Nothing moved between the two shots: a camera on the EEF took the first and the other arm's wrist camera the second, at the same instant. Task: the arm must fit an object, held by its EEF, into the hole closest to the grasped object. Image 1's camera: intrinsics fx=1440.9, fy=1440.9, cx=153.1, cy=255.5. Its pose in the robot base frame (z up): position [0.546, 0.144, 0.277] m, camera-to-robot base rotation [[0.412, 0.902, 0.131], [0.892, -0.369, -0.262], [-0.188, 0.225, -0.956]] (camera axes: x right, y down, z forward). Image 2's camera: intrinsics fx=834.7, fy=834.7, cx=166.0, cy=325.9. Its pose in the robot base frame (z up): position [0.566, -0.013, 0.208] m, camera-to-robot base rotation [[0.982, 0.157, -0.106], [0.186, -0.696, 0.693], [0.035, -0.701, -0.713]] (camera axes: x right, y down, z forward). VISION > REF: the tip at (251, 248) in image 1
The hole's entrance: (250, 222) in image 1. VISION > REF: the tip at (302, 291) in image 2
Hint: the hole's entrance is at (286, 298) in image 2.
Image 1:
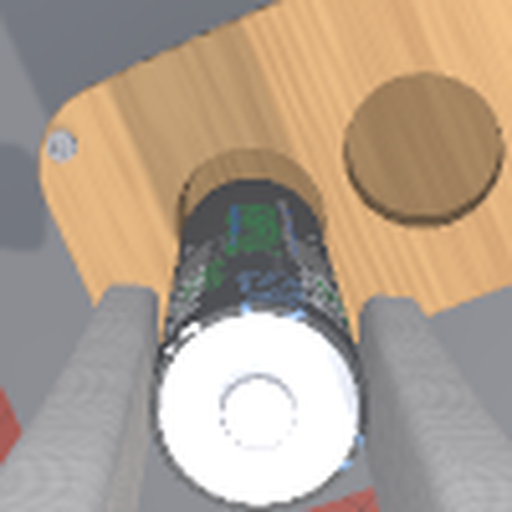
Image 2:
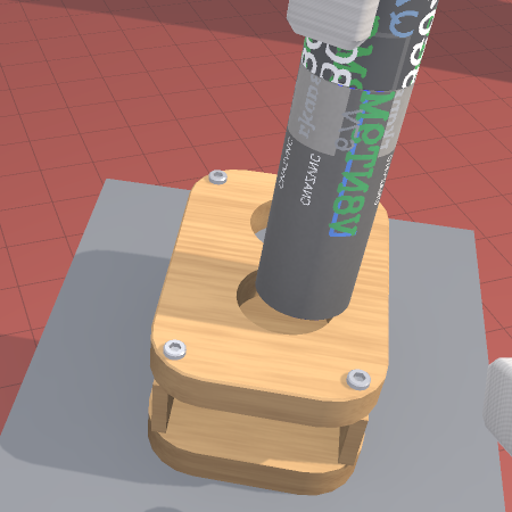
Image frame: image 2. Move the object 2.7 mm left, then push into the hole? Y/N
No. Swing the object's tail end 7.3° closer to the camera, pivoting on its tip. Then make that move, and push it straight in.
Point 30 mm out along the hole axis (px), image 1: (216, 278)
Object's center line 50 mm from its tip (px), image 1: (256, 359)
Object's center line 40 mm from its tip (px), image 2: (351, 94)
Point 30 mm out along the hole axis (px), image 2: (310, 171)
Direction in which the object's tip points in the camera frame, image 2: [-0.10, 0.78, 0.62]
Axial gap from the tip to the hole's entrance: 3.0 mm
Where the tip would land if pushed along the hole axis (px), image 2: (299, 303)
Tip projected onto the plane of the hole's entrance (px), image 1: (254, 243)
